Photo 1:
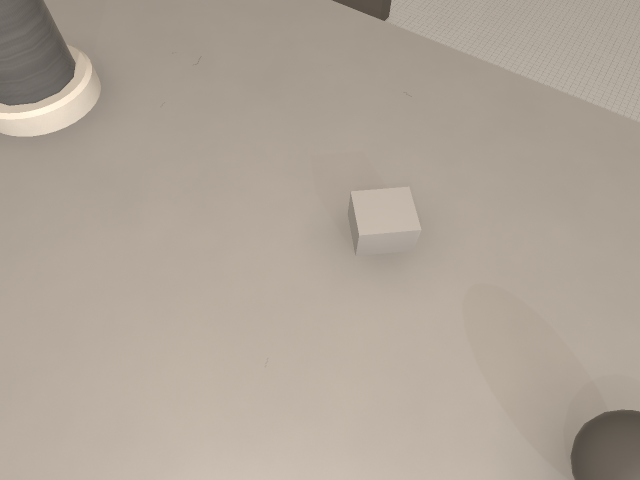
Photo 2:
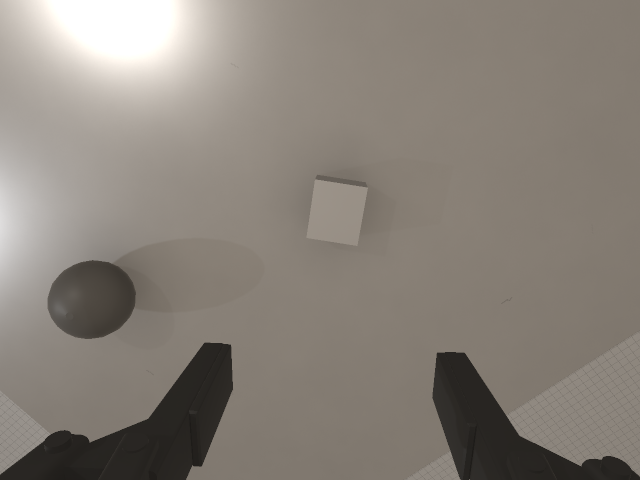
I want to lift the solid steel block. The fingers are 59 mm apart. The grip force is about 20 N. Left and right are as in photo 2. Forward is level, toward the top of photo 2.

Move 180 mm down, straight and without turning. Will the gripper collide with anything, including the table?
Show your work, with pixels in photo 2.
Path of the gripper's tip: [332, 370] to [336, 226]
Height above the table: 175 mm to -5 mm
After 175 mm, a finger hits the table at [382, 219].
Answer: Yes
